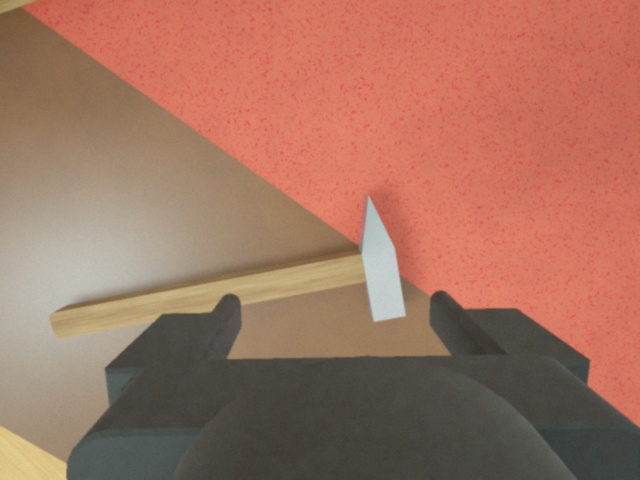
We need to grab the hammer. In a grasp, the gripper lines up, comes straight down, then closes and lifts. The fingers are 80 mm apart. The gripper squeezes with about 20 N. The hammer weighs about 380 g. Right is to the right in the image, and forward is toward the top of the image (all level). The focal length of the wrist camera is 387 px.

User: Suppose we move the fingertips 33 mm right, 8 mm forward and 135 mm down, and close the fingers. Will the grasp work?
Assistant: Yes
